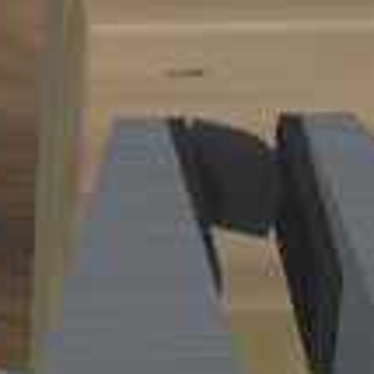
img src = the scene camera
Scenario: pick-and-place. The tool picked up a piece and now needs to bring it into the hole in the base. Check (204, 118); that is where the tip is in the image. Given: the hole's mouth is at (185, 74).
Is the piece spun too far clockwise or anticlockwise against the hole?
clockwise
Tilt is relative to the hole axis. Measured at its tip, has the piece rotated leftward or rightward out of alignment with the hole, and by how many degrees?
Leftward, 5°
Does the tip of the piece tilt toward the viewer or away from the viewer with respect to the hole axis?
away
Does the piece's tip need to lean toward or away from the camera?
It needs to lean toward the camera.
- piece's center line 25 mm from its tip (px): (245, 212)
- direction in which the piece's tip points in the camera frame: [-0.25, -0.42, 0.87]
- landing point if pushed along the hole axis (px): (194, 77)
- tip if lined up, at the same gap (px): (195, 115)
